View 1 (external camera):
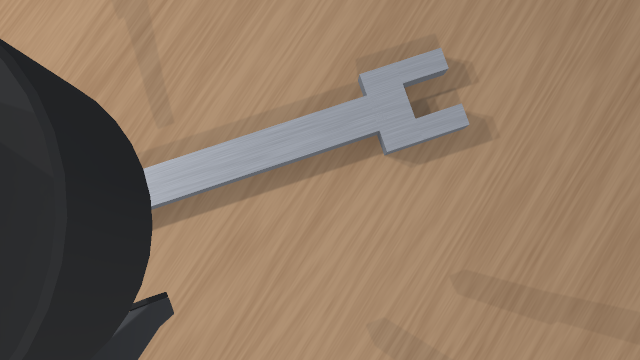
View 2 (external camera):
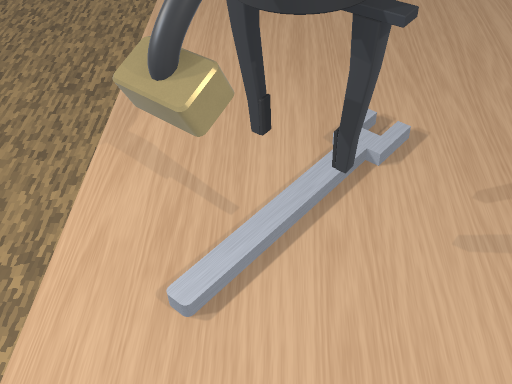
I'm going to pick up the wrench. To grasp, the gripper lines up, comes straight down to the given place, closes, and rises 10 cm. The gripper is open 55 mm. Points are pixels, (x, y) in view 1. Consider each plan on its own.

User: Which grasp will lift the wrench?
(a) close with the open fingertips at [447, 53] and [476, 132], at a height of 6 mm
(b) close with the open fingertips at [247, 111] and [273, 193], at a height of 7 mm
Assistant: (b)
